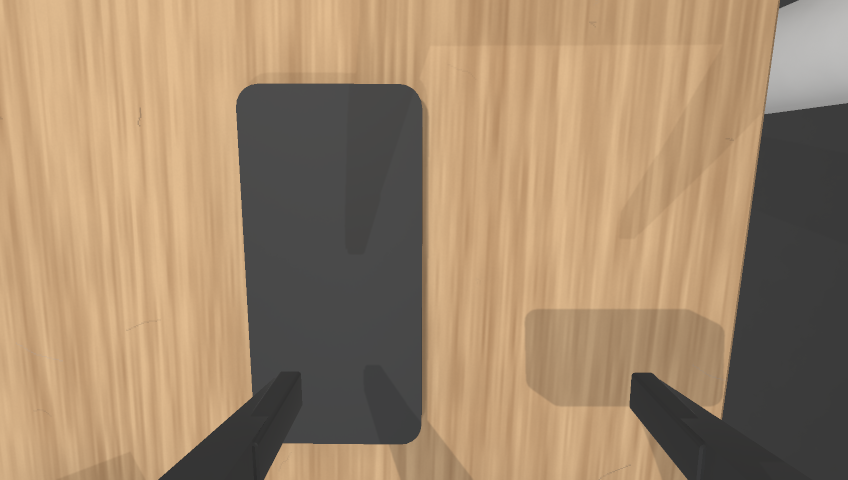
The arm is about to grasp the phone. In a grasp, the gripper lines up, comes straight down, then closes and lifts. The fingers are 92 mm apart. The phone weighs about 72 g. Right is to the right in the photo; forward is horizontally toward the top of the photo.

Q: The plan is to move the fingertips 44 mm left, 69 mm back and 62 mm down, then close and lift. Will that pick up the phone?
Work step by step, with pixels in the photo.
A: Open fingertips: [242, 472] and [456, 473]
Their height above the table: 8 mm
Way in: clear.
Between the pads: nothing. They close 10 mm to the side of it.
Answer: No
